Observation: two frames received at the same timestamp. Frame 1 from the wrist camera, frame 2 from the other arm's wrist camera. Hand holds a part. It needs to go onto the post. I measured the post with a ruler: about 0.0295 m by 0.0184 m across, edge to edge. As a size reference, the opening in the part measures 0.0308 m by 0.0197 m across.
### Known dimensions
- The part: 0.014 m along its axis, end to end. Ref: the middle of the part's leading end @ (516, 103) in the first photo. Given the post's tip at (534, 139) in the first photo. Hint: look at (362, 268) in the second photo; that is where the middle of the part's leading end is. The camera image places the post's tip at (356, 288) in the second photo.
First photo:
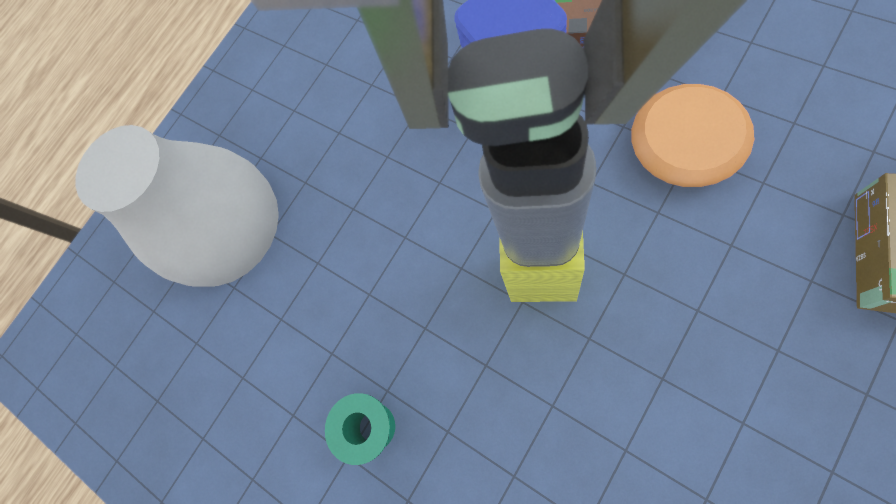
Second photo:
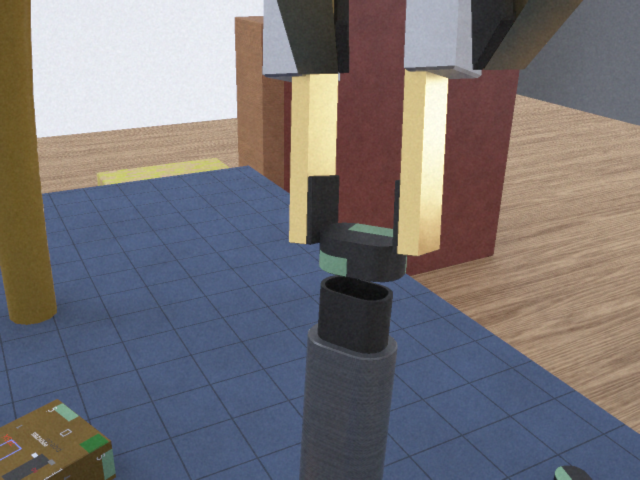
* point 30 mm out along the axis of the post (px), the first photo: (530, 81)
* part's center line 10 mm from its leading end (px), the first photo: (516, 83)
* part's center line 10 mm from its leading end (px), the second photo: (363, 243)
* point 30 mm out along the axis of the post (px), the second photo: (362, 216)
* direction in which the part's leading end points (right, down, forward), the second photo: [-0.02, 0.95, 0.32]
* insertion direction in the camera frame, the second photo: [-0.06, 0.94, 0.34]
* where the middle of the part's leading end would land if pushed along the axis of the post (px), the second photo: (359, 295)
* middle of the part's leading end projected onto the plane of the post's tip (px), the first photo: (519, 123)
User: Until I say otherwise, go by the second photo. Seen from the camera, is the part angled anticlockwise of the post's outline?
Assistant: Yes
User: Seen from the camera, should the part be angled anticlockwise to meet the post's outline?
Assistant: No
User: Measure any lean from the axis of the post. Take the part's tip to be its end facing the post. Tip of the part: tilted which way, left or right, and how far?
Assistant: 2° to the right
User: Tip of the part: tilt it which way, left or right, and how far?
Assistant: 2° to the left
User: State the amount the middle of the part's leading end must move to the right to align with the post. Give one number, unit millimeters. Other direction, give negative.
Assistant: -1.4
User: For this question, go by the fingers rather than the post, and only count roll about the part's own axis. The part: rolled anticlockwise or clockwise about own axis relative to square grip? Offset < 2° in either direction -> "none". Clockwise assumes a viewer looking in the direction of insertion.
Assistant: anticlockwise
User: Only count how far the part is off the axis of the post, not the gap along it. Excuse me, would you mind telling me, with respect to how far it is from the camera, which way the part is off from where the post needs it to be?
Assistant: Too near the camera
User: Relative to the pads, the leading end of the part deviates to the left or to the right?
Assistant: left
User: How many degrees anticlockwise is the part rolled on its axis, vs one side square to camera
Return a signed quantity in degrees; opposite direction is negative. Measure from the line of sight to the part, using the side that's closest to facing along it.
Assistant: -21
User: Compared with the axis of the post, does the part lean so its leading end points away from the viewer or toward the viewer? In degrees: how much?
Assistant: 1° toward
